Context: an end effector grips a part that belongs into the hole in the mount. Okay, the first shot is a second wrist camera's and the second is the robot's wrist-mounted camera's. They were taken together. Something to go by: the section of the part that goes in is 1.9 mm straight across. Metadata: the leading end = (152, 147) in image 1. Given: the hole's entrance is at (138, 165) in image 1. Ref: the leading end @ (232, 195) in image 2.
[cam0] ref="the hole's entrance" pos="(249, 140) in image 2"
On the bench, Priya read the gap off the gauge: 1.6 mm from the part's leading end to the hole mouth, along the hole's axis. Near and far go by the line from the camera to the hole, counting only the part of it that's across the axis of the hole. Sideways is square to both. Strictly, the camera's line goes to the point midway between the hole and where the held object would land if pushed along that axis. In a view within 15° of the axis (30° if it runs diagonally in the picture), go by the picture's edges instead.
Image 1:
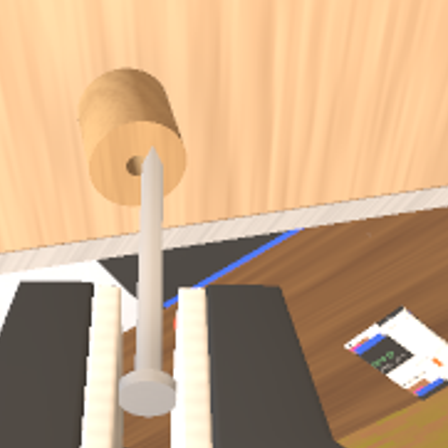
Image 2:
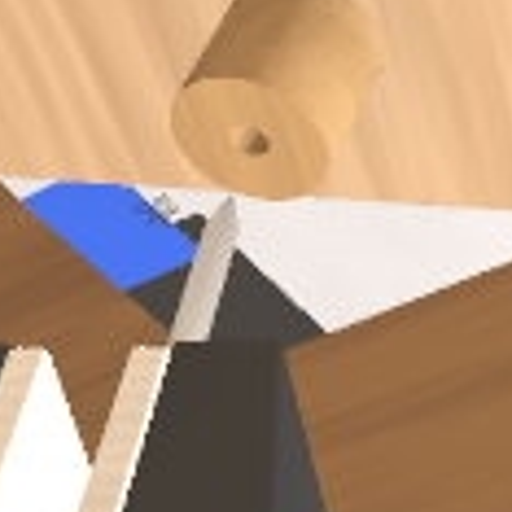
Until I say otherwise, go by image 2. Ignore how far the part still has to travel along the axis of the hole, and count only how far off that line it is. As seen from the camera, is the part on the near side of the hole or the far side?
far
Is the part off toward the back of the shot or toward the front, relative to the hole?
Toward the back
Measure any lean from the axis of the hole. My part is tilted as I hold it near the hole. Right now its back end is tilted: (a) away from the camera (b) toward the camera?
b
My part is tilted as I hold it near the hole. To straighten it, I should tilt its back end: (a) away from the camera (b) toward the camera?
a
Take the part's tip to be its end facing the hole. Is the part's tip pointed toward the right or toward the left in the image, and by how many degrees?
Toward the left, 8°
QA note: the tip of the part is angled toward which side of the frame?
Left
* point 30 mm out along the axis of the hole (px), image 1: (207, 420)
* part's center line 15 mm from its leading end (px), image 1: (150, 266)
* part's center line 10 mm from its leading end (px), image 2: (193, 320)
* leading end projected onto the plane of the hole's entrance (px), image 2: (242, 176)
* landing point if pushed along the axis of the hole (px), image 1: (149, 137)
